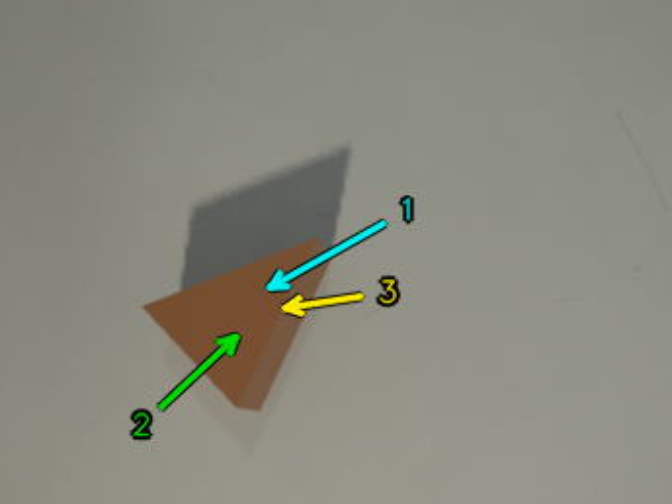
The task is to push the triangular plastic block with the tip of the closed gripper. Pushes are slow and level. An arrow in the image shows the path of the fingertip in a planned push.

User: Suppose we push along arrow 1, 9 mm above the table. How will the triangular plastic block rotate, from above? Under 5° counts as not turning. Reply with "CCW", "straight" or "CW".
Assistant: CCW
